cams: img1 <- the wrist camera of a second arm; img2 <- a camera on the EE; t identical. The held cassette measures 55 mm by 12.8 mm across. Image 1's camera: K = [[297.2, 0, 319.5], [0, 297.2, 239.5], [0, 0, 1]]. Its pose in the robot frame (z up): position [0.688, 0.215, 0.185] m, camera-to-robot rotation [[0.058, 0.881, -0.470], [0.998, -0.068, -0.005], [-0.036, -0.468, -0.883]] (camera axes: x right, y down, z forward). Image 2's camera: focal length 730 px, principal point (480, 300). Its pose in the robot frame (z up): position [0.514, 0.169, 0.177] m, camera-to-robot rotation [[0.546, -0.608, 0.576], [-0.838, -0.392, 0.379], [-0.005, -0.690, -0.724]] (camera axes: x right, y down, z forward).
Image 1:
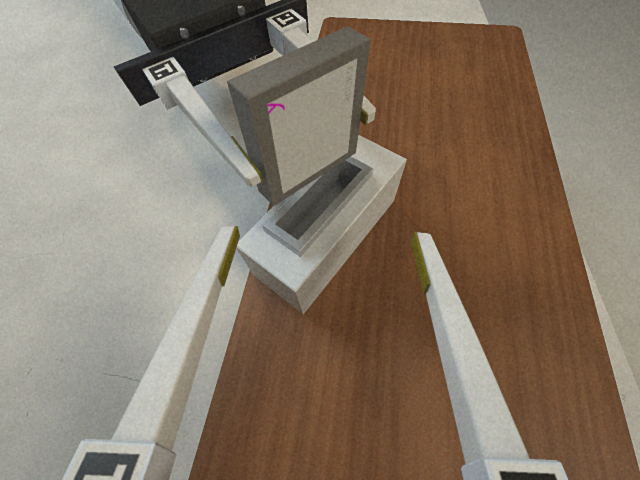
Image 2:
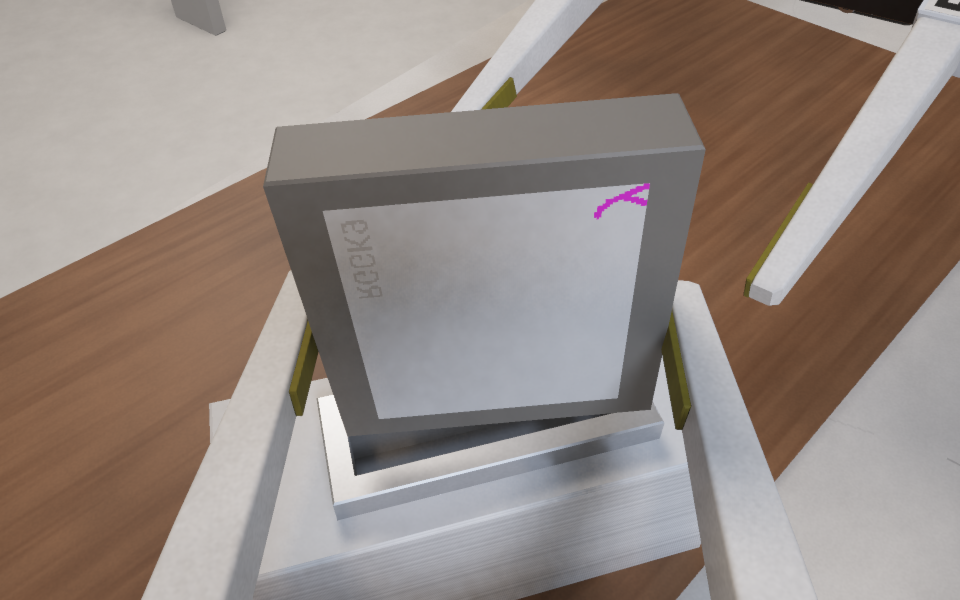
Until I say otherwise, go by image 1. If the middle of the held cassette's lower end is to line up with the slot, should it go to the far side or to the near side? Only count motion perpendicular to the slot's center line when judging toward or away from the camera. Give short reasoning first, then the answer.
Image 1: lower end at (309, 171), slot at (320, 195)
Image 2: lower end at (496, 395), slot at (487, 409)
Let g be the gap along the axis, d the offset away from image 1's camera, and s the offset to the right in image 1
s ≈ -5.0 mm
In image 1 it looks 12.5 mm out along the axis: 0.59 g + 0.8 d + 0.02 s = 12.5
In image 2 it looks 2.6 mm out along the axis: 0.58 g - 0.7 d + 0.43 s = 2.6
Solving: g = 14.4 mm, d = 5.1 mm
So: Near side
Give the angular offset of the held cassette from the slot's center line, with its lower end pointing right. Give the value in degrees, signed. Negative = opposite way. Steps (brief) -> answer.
Lower end at (309, 171)
50 mm back along its center line: (304, 78)
If it were straight, that would be at (300, 81)
The difference has a component of 4.4 px right
At about 2.68 px/mm, that's 4.4 / 2.68 = 1.6 mm
Its top leans asin(1.6 / 50) = 2° that way, so its lower end points left
So: -2
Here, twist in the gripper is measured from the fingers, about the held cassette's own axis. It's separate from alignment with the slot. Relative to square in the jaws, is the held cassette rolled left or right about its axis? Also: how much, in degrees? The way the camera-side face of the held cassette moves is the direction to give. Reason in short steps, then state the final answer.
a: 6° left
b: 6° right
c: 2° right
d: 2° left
Across its lower end, its midline runs from (266, 198) to (347, 147)
Square in the fingers, that would run from (263, 195) to (350, 150)
So it's rolled about 6° right
So: b
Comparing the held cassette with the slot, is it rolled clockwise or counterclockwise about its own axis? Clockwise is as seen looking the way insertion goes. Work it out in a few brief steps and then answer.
Across its lower end, its midline runs from (266, 198) to (347, 147)
Matched to the slot, that would run from (274, 204) to (339, 142)
So it's rolled about 12° clockwise
So: Clockwise
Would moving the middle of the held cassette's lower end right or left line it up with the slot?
Right
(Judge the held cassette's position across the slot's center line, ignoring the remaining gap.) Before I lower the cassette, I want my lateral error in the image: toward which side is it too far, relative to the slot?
The left.
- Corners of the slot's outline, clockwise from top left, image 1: (339, 157), (362, 169), (297, 240), (274, 224)
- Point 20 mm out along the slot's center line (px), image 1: (319, 171)
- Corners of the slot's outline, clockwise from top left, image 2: (342, 410), (603, 351), (633, 408), (354, 476)
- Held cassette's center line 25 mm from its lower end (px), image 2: (491, 305)
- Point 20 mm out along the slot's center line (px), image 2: (488, 347)
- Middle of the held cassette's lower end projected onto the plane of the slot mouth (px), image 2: (495, 438)
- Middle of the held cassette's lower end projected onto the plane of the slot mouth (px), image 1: (310, 188)
